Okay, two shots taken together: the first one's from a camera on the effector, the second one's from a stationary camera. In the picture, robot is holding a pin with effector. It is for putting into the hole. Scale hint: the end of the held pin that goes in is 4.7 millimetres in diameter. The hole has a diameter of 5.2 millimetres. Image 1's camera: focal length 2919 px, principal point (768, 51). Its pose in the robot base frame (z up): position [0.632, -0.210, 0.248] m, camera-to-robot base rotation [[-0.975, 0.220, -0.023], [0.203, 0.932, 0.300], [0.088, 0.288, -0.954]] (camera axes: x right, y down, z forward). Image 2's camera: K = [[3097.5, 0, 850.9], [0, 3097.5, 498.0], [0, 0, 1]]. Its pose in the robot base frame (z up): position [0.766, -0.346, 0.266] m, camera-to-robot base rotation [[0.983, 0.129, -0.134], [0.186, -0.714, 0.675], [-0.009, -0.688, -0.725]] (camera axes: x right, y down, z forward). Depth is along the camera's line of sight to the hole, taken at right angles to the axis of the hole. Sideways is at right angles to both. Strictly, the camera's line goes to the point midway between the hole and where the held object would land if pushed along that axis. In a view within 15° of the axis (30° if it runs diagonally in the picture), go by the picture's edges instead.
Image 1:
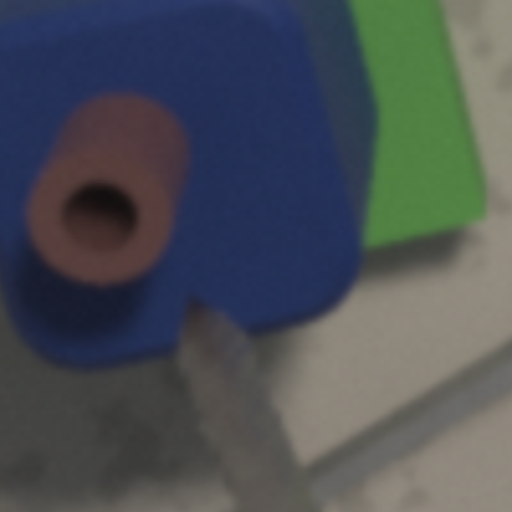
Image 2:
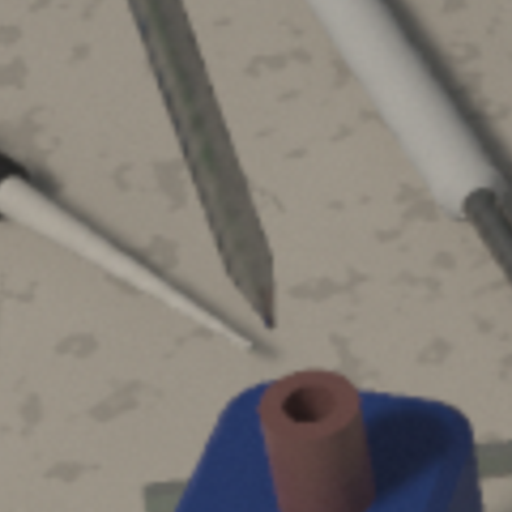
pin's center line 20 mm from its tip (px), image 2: (206, 144)
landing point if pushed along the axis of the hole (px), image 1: (197, 281)
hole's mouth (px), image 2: (309, 404)
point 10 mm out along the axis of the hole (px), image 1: (79, 269)
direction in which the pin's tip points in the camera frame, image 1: [-0.36, -0.40, 0.84]

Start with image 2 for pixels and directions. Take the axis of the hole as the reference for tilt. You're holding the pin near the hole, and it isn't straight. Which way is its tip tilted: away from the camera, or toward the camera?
toward

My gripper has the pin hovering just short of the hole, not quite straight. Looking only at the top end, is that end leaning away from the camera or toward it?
Away from the camera.
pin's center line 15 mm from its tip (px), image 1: (238, 412)
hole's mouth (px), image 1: (100, 217)
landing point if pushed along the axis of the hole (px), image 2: (277, 354)
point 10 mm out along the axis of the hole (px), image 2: (294, 328)
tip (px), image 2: (272, 328)

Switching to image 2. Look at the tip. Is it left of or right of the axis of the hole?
left

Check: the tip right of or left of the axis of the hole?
left
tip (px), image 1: (192, 300)

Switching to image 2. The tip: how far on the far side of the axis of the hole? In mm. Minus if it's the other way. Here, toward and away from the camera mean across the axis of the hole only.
7.7

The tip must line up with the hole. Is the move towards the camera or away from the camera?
towards
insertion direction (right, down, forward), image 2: [0.01, 0.69, 0.73]
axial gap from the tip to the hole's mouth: 3.5 mm

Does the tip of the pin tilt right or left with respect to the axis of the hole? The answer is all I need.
right

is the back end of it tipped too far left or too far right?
left
